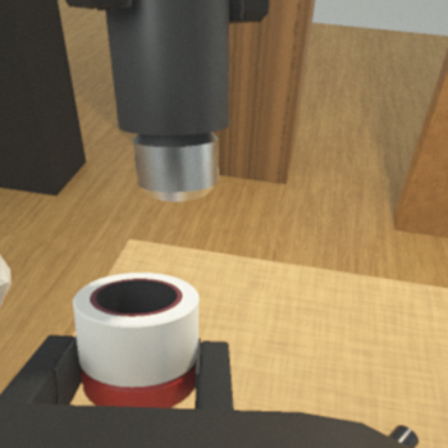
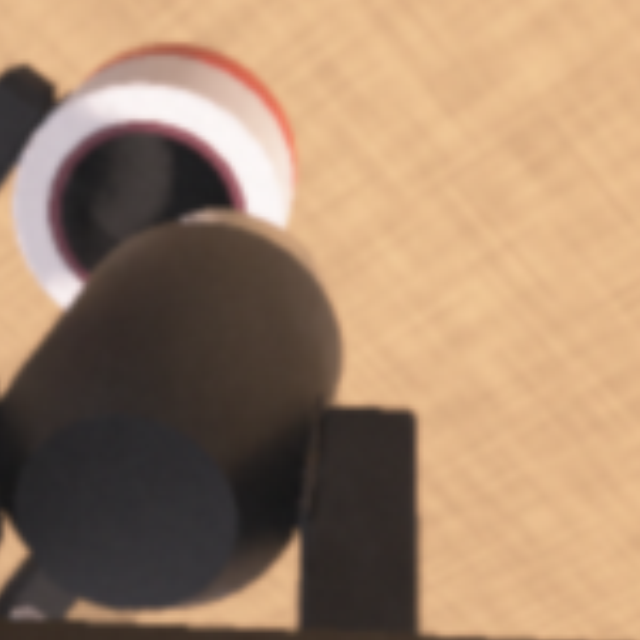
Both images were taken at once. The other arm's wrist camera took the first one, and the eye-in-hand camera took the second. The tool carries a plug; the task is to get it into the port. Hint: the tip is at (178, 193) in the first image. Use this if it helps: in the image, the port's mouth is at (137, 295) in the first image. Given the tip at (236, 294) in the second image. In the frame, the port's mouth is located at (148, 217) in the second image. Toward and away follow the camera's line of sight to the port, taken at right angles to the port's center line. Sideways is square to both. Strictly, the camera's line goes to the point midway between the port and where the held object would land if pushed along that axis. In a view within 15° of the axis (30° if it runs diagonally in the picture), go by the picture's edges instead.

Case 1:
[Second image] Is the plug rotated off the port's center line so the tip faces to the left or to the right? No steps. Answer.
right
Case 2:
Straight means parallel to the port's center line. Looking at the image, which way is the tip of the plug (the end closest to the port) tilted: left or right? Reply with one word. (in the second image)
right
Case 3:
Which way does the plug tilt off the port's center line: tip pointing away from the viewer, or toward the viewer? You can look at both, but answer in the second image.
toward
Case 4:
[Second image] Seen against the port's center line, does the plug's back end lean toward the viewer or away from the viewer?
away
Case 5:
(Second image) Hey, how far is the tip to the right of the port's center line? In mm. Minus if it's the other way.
+10.5
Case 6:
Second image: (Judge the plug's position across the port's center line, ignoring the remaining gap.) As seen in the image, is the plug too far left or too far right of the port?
Too far right
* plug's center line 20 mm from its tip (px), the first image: (172, 93)
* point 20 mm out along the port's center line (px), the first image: (132, 208)
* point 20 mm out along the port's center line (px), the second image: (115, 280)
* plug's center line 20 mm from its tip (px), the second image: (194, 378)
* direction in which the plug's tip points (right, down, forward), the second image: [0.03, -0.36, 0.93]
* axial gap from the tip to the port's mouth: 22.1 mm
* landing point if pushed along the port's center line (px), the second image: (257, 223)
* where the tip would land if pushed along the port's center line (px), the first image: (179, 285)
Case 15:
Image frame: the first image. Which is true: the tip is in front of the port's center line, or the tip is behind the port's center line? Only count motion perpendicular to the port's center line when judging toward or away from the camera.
behind
